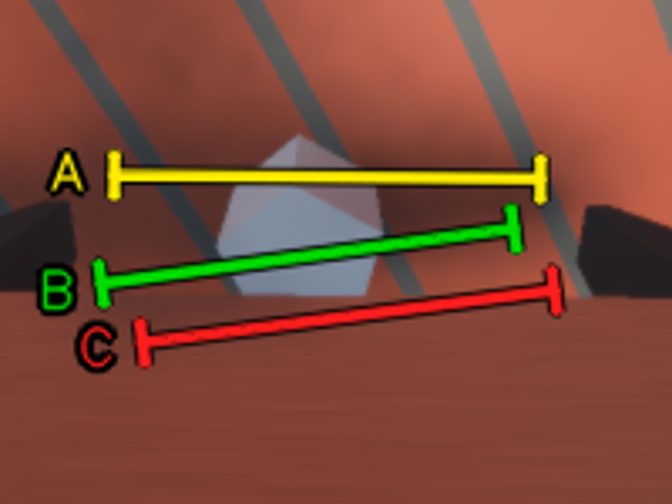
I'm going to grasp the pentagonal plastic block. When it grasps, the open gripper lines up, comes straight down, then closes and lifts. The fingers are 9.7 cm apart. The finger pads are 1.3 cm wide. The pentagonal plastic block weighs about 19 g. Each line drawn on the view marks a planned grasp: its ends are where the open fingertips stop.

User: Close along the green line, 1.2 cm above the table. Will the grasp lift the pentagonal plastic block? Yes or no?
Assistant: Yes
